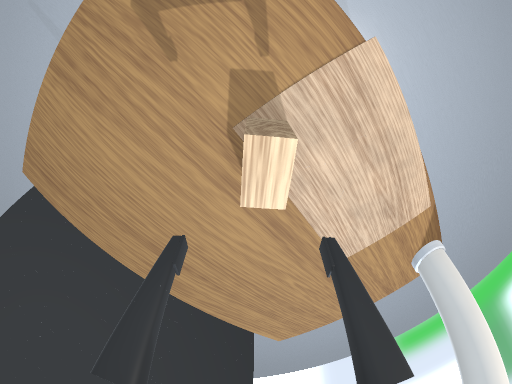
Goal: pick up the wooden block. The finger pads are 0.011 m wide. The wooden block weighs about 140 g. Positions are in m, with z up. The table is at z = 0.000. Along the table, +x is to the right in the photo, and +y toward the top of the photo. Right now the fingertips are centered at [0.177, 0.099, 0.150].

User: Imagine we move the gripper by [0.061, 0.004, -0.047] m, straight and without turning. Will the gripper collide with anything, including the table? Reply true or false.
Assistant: false

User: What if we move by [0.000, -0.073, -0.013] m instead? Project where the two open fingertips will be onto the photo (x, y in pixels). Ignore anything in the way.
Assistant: [207, 287] and [301, 287]

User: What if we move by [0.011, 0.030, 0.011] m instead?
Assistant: [190, 214] and [354, 215]

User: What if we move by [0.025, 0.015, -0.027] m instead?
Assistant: [227, 197] and [348, 198]

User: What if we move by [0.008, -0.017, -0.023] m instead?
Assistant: [207, 235] and [319, 236]

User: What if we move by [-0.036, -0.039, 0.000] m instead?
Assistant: [155, 273] and [263, 280]

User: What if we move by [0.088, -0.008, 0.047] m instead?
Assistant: [340, 313] and [447, 287]

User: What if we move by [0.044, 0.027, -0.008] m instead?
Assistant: [255, 198] and [385, 199]

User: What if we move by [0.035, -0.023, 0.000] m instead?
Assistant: [242, 266] and [357, 261]
